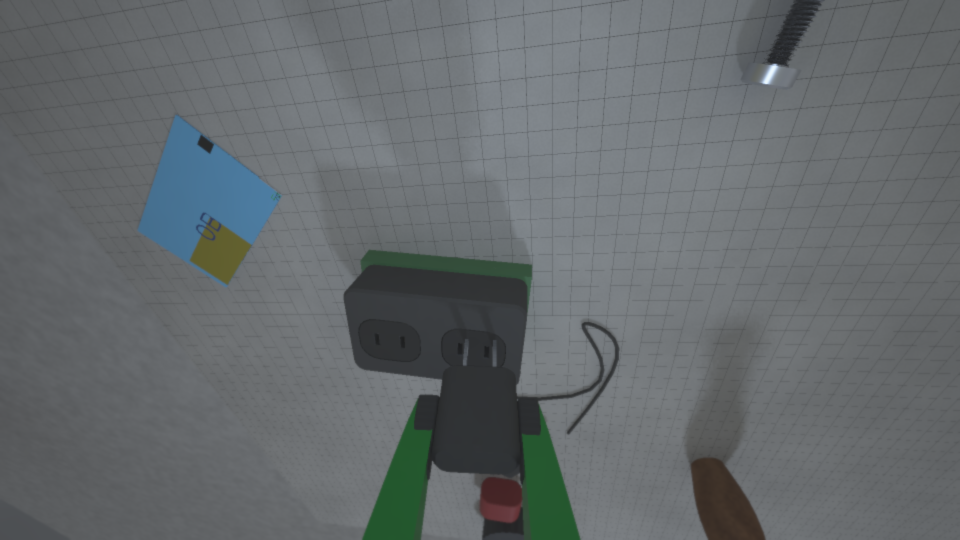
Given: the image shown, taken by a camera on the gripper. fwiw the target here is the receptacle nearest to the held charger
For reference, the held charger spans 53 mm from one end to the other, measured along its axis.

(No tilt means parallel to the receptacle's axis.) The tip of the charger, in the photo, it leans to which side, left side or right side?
left

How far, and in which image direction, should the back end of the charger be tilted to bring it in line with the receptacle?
7° to the left

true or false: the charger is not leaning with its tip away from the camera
true

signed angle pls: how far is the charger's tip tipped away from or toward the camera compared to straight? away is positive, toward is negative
-7°

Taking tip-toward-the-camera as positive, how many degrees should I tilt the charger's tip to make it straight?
-7 degrees

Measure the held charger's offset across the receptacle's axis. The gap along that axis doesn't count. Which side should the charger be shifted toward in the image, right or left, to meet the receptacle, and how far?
Left, 2.7 mm

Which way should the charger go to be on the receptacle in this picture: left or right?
left

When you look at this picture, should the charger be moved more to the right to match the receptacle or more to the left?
left

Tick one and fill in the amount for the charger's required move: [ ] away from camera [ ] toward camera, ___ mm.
Away from camera, 6.3 mm

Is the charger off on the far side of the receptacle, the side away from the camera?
No

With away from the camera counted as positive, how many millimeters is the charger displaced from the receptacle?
-6.3 mm
